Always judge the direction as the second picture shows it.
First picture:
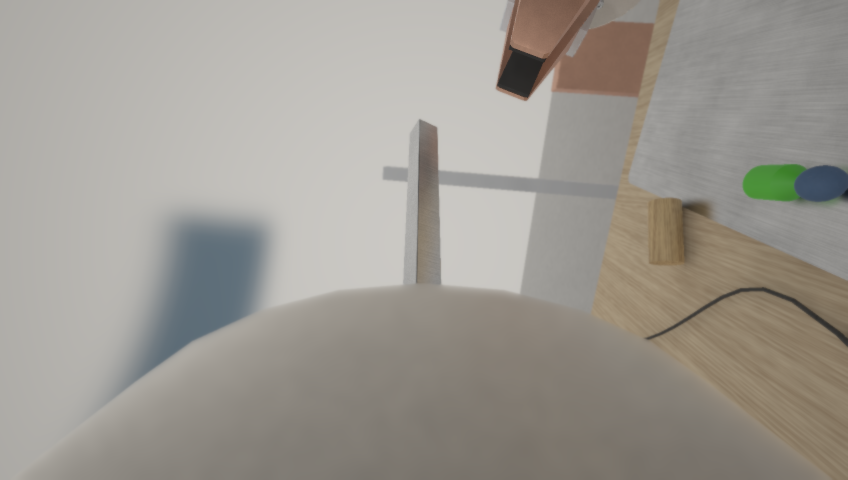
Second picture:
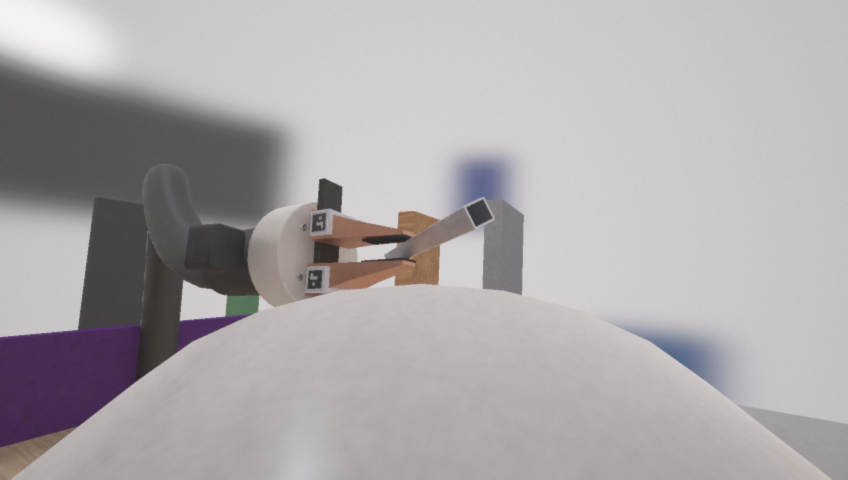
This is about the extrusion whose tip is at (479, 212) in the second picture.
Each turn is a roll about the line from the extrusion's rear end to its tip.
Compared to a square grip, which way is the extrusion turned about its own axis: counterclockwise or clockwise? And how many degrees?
Counterclockwise, 29 degrees

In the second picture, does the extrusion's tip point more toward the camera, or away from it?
Toward
